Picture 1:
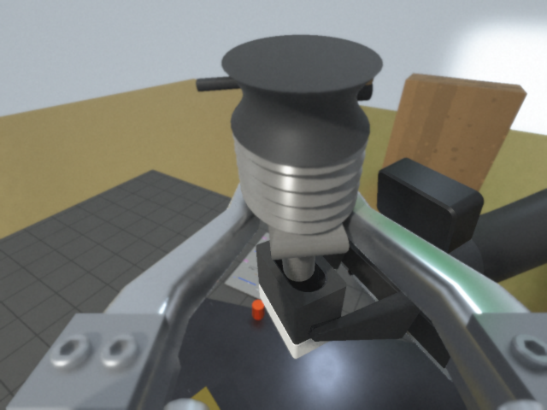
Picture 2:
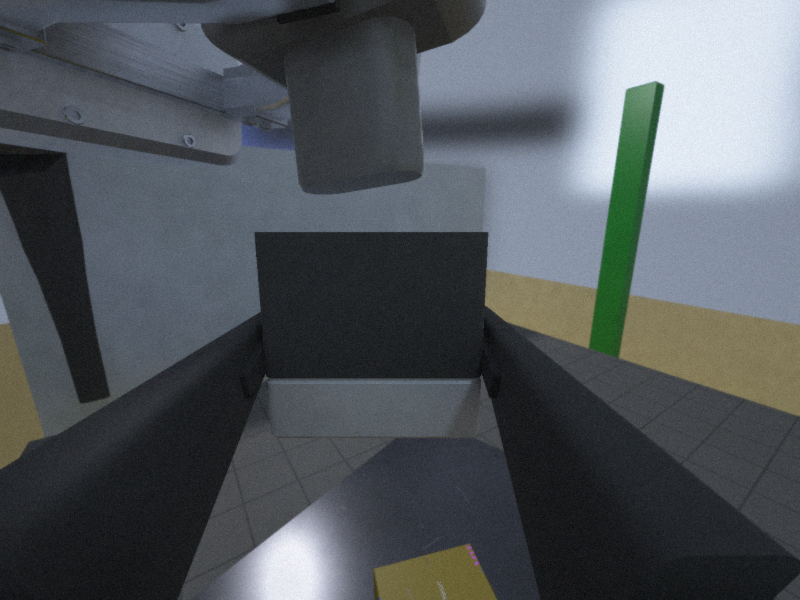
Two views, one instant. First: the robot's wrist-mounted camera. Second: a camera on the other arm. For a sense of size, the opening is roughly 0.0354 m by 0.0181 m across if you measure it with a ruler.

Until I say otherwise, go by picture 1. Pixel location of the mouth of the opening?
[297, 263]

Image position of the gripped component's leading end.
[295, 254]

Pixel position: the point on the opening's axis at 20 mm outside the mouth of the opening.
[298, 233]

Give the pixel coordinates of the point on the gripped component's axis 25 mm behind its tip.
[296, 216]

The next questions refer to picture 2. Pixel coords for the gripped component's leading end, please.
[360, 183]

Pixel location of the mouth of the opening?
[375, 231]

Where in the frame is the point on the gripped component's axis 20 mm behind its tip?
[351, 92]

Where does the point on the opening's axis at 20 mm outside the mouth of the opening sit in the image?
[374, 138]

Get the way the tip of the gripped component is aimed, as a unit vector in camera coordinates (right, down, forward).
[0.09, 0.99, 0.13]

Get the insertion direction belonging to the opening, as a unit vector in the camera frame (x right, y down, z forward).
[0.00, 0.98, 0.19]

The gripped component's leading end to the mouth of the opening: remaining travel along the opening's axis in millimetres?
11 mm

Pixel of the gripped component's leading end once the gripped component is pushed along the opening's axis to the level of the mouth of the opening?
[361, 231]

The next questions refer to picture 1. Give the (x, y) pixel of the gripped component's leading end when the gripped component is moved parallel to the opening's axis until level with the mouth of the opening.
[295, 270]

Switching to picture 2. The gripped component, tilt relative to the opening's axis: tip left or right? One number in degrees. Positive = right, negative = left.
5

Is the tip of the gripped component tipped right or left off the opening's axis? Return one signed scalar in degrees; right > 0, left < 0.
5

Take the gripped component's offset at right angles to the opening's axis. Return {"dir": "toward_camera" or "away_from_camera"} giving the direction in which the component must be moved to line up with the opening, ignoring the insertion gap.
{"dir": "toward_camera"}

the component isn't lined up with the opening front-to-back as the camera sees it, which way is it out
back, away from the camera

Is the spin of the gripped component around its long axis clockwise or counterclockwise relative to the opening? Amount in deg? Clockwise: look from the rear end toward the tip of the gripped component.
Clockwise, 22 degrees

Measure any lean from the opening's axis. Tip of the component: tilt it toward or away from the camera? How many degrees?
Away, 4°

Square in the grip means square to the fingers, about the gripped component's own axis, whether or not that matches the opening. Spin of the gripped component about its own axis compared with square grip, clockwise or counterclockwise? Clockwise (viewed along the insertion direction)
Counterclockwise

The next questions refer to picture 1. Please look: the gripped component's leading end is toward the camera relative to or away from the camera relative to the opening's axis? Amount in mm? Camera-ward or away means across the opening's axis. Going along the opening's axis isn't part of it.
Toward, 5 mm

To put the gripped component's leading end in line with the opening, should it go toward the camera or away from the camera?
Away
